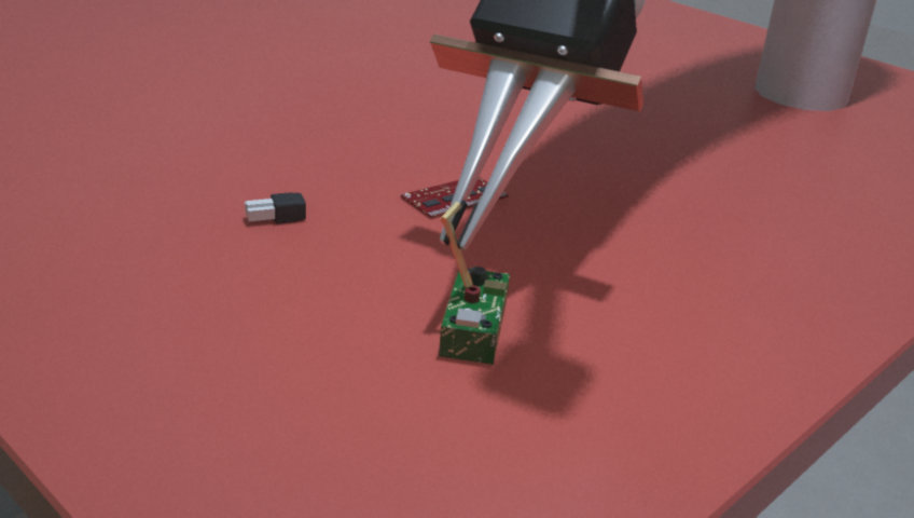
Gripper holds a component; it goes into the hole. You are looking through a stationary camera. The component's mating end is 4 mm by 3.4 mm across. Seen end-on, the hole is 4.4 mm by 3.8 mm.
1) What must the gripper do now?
Swing the component's back end 22 degrees right and 2 degrees towards the camera, pivoting on its tip. Turn it 18 degrees counterclockwise, as seen from its back end. Shift the component 2.0 mm right and 1.5 mm towards the camera. Then push it straight in.
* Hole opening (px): (472, 289)
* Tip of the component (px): (468, 285)
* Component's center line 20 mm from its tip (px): (456, 249)
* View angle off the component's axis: 64 degrees
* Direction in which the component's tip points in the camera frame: [0.30, 0.86, 0.42]
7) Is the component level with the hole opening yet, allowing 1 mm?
Yes
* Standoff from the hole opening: 0.8 mm
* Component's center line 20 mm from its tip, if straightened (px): (472, 249)
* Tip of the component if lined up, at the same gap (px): (473, 287)
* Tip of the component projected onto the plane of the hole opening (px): (468, 287)
